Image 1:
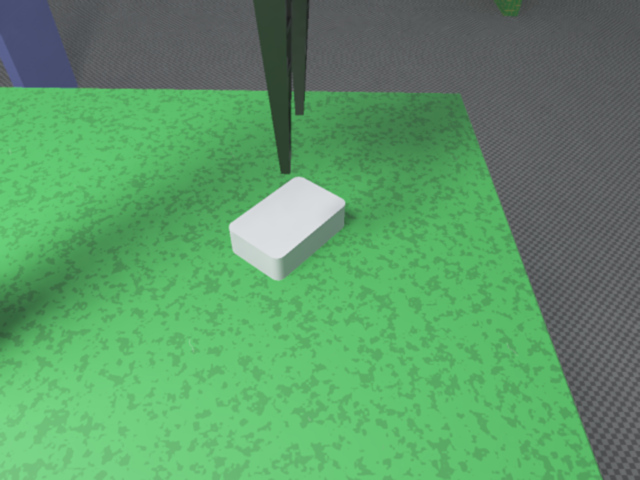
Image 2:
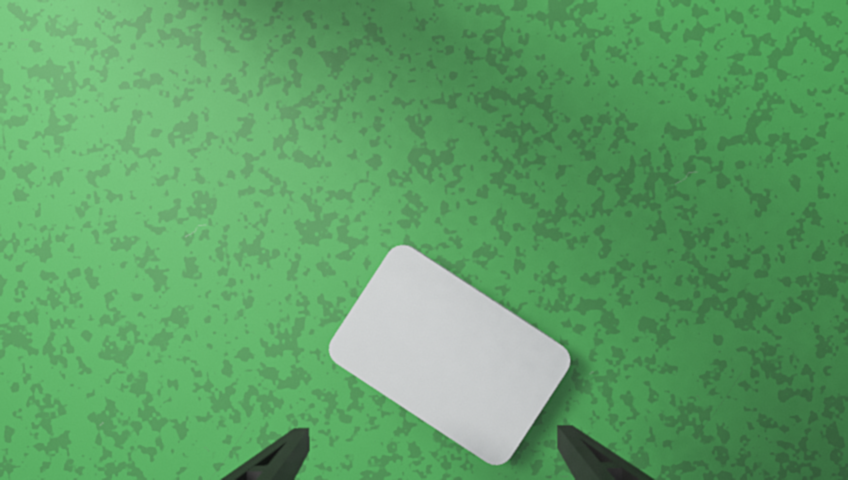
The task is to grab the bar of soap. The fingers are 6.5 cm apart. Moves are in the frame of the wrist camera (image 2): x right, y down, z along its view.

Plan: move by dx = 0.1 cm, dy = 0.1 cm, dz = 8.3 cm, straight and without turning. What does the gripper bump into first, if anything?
The bar of soap

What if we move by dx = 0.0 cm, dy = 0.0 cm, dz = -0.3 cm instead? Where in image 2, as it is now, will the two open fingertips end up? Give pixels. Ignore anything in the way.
(307, 443) and (559, 441)

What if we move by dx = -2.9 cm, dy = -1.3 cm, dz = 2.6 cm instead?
(234, 368) and (443, 366)

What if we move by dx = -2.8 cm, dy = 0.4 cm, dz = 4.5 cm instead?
(255, 403) and (443, 401)
